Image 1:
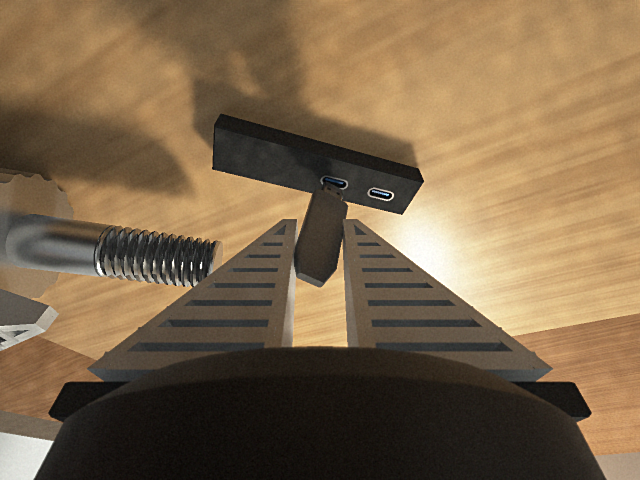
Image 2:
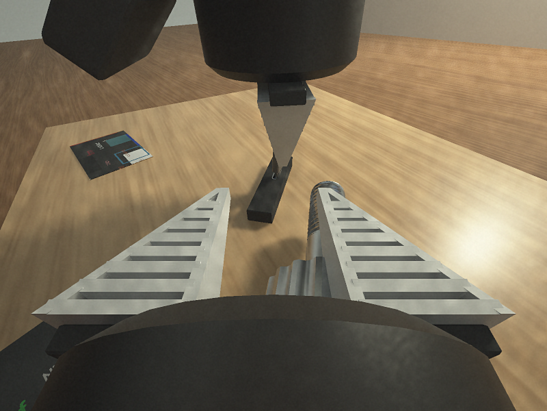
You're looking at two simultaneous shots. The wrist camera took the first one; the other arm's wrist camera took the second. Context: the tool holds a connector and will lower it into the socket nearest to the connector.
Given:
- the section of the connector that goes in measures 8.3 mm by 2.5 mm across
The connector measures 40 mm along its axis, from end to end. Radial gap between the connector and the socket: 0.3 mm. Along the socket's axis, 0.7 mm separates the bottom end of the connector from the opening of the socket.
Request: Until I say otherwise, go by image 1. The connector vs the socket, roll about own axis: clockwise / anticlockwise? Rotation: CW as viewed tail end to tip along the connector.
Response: clockwise
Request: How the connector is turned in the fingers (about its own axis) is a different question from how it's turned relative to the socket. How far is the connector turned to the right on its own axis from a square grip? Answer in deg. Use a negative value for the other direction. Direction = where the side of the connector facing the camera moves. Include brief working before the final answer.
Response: Across its tip, its midline runs from [323, 182] to [343, 192]
Square in the fingers, that would run from [322, 186] to [344, 189]
So it's rolled about 27° to the right
Final answer: +27
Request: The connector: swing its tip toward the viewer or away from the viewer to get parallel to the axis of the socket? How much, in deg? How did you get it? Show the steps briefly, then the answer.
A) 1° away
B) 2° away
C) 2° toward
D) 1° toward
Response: Tip at [333, 187]
30 mm back along its center line: [317, 251]
If it were straight, that would be at [336, 248]
The difference has a component of 3.1 px away from the viewer
At about 2.31 px/mm, that's 3.1 / 2.31 = 1.3 mm
Its tail end leans asin(1.3 / 30) = 2° that way, so its tip points toward the viewer
Final answer: B
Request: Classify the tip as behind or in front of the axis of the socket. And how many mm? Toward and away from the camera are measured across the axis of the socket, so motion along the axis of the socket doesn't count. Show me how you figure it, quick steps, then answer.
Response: Image 1: tip at [333, 187], socket at [334, 182]
Image 2: tip at [277, 174], socket at [275, 175]
Let g be the gap along the axis, d the offset away from image 1's camera, and s the offset to the right in image 1
s ≈ -0.5 mm
In image 1 it looks 1.8 mm out along the axis: 0.57 g + 0.82 d = 1.8
In image 2 it looks 0.5 mm out along the axis: 0.83 g + 0.06 d + 0.55 s = 0.5
Solving: g = 0.8 mm, d = 1.6 mm
Final answer: behind, 1.6 mm
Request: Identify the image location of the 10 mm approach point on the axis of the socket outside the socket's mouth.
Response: [335, 199]
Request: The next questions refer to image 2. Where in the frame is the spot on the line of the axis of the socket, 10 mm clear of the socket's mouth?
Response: [275, 164]
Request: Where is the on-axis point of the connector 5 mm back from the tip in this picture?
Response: [278, 169]
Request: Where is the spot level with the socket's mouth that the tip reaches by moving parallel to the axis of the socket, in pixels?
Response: [277, 175]
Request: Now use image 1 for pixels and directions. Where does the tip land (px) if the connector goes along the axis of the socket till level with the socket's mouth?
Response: [333, 186]
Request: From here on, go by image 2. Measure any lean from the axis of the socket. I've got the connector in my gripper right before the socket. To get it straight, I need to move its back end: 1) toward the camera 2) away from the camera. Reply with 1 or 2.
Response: 2
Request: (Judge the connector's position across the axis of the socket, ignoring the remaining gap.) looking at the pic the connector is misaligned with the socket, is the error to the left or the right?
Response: to the right
